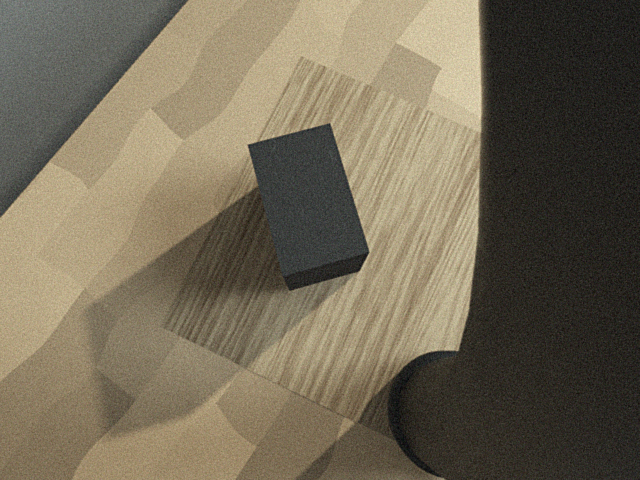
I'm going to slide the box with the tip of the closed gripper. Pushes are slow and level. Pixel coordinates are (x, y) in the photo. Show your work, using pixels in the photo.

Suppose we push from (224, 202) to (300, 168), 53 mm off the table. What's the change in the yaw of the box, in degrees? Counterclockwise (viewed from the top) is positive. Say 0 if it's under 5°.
Center of mass: (308, 213)
Looking along the push, its line passes 31 mm left of the center of mass.
Pushing on the left turns it clockwise.
Answer: -40
